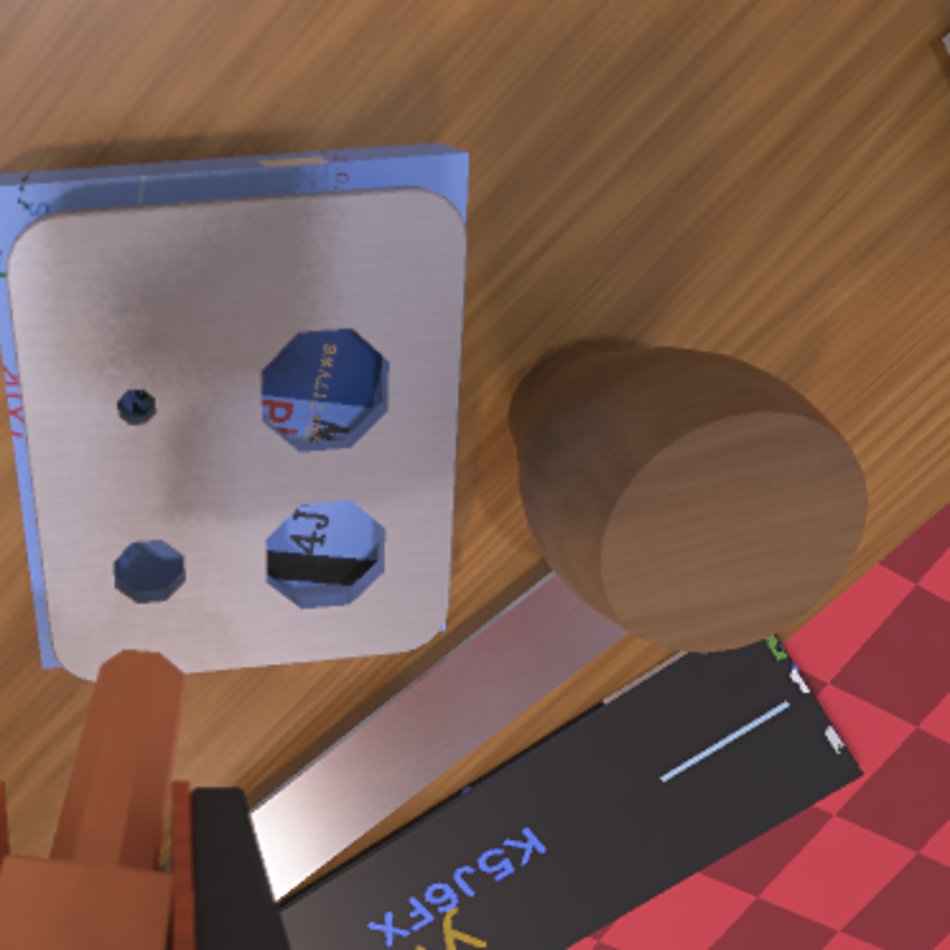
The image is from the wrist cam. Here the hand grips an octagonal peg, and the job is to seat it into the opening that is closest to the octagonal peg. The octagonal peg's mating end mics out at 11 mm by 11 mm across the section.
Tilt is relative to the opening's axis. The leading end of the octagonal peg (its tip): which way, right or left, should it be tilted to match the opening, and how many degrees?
Left, 12°

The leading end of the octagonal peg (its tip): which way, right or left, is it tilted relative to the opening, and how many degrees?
Right, 12°

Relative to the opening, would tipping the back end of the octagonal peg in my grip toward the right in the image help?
Yes

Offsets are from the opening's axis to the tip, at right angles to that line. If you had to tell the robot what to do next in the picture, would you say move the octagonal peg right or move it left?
I'd say move it right.

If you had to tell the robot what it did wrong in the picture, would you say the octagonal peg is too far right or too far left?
I'd say it's too far left.

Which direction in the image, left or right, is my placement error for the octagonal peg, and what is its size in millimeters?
Left, 2.4 mm

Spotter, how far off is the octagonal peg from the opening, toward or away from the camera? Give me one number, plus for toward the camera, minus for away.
+5.1 mm

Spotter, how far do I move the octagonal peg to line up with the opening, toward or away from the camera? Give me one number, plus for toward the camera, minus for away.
-5.1 mm

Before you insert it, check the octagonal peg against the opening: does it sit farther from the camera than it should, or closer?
Closer

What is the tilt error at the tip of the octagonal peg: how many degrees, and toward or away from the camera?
7° toward the camera

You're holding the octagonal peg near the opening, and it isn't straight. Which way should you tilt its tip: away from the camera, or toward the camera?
away

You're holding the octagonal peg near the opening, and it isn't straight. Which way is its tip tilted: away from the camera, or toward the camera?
toward
